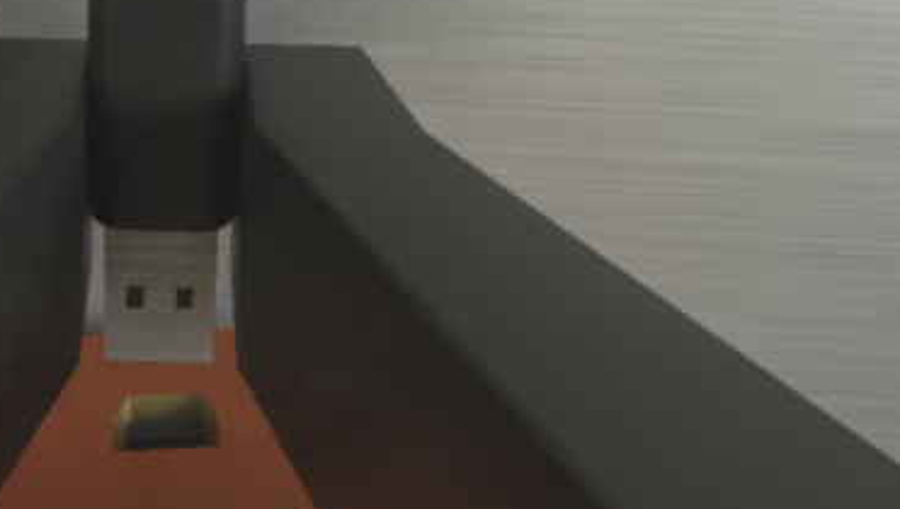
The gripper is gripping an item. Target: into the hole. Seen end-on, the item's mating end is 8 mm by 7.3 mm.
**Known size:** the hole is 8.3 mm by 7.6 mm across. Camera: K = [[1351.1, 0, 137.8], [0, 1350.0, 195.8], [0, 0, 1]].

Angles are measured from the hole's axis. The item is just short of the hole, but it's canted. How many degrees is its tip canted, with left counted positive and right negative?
+5°
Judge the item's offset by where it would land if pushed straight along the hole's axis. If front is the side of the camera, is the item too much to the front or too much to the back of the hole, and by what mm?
Too much to the front, 2 mm.
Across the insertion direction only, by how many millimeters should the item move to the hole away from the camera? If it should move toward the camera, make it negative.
+2 mm
